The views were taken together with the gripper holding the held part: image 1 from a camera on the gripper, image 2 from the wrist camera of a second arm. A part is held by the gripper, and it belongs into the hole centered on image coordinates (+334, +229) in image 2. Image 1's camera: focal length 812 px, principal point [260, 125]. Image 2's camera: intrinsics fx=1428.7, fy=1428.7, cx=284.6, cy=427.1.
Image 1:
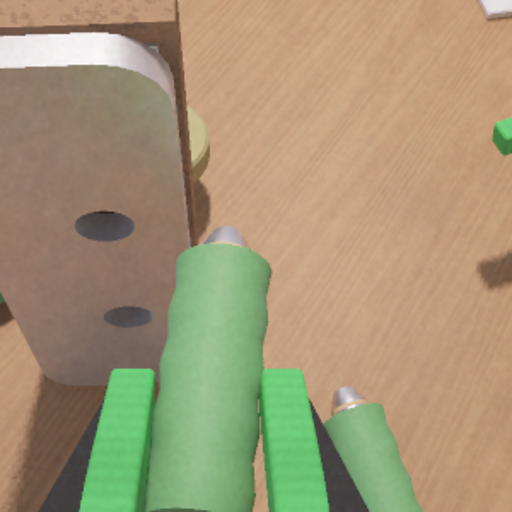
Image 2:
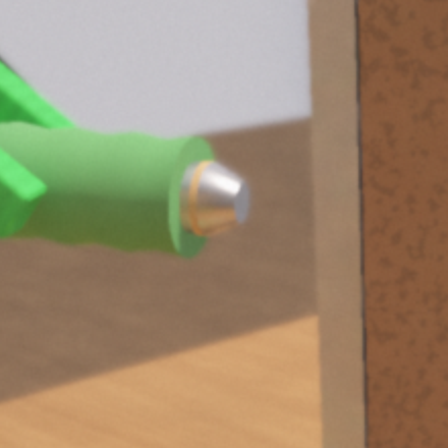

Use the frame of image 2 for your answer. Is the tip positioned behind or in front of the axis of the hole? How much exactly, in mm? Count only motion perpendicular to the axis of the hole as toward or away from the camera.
in front, 25.2 mm
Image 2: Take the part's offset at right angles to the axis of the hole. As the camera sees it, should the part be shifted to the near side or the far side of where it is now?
the far side
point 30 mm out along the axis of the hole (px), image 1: [96, 376]
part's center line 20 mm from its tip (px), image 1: [216, 336]
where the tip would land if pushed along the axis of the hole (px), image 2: [302, 202]
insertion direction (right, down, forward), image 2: [0.98, 0.03, -0.21]
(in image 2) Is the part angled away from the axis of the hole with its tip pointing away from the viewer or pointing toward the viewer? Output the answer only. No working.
toward
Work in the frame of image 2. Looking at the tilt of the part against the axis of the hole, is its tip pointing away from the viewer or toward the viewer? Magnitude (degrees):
toward, 7.4°
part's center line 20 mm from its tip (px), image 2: [111, 190]
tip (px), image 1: [227, 235]
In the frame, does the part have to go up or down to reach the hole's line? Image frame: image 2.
It has to go down in the frame.
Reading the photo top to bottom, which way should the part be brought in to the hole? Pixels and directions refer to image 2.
Toward the bottom
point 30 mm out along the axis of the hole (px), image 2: [148, 229]
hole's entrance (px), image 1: [104, 226]
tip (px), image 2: [242, 202]
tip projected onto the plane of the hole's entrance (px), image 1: [225, 195]
